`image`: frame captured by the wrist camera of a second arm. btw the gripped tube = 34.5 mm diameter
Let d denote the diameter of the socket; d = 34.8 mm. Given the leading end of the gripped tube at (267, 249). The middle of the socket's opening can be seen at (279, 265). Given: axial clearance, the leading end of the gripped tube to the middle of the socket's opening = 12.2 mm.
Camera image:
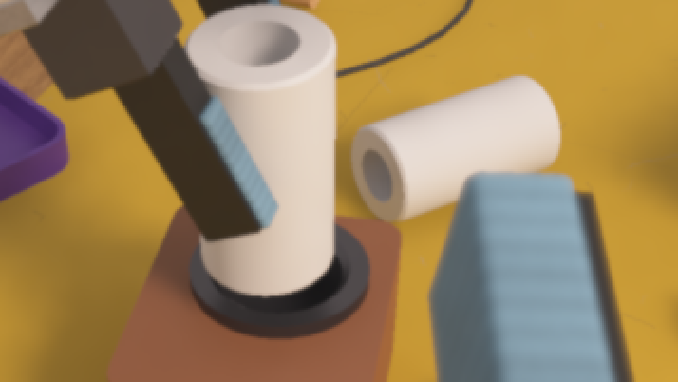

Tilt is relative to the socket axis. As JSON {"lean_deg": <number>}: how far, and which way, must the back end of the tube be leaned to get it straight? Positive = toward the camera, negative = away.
{"lean_deg": -3}
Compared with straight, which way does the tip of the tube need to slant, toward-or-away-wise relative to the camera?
Toward the camera
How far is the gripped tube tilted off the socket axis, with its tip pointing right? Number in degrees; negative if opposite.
1
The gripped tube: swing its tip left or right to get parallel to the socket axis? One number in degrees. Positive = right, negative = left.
-1
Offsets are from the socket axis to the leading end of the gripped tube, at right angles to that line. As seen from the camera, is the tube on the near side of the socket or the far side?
near
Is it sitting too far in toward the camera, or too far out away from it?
Too far in toward the camera
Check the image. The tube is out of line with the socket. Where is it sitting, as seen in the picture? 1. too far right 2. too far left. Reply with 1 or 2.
2
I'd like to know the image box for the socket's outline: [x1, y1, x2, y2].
[216, 227, 343, 307]
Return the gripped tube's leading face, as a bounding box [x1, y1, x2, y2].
[202, 207, 333, 295]
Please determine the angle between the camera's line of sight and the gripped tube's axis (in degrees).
48
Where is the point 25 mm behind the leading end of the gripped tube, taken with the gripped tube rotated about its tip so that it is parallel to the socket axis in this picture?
(266, 171)
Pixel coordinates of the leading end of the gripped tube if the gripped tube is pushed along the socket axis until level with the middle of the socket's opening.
(267, 284)
